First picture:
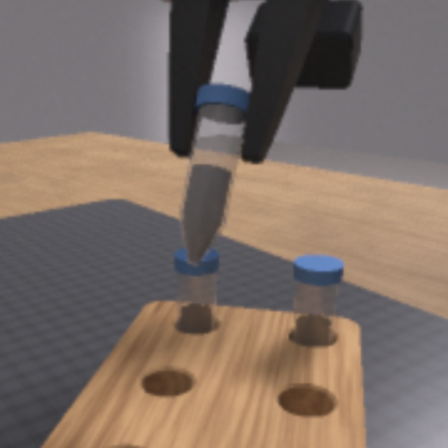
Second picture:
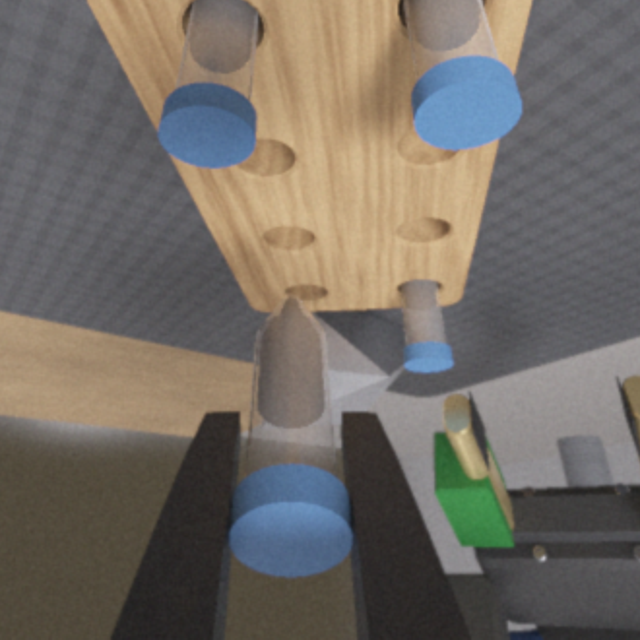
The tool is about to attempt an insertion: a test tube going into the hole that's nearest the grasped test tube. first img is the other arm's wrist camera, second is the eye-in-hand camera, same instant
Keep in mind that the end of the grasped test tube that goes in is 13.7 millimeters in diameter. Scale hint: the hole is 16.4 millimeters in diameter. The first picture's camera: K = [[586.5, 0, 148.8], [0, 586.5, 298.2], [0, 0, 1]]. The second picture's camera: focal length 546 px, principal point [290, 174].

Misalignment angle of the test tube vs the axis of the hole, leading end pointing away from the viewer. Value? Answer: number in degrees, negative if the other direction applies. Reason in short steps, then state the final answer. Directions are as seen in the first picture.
If it were straight, the test tube would be seen about 70° from end-on
It's seen about 96° from end-on
Its tail end leans 96 - 70 = 26° away from the viewer, so its leading end points toward the viewer
Answer: -26
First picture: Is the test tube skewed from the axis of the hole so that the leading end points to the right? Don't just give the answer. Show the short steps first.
Leading end at [193, 264]
30 mm back along its center line: [213, 161]
If it were straight, that would be at [193, 158]
The difference has a component of 21.8 px to the right
At about 3.62 px/mm, that's 21.8 / 3.62 = 6.0 mm
Its tail end leans asin(6.0 / 30) = 12° that way, so its leading end points to the left
Answer: no
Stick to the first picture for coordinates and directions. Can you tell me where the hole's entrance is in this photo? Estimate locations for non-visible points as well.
[167, 380]
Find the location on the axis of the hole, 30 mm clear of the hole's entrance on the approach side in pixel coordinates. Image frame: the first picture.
[165, 293]
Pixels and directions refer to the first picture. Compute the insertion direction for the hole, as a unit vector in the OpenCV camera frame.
[0.03, 0.92, 0.40]
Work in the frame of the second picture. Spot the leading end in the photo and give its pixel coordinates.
[290, 300]
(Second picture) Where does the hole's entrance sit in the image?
[263, 161]
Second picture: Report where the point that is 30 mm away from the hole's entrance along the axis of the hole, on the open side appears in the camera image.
[257, 265]
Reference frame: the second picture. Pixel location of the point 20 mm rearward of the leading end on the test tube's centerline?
[290, 371]
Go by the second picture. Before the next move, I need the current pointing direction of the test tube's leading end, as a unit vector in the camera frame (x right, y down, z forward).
[0.00, -0.44, 0.90]
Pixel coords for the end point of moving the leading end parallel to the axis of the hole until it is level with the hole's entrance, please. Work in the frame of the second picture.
[294, 155]
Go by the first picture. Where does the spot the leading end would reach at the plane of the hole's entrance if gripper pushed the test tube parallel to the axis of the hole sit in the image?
[193, 382]
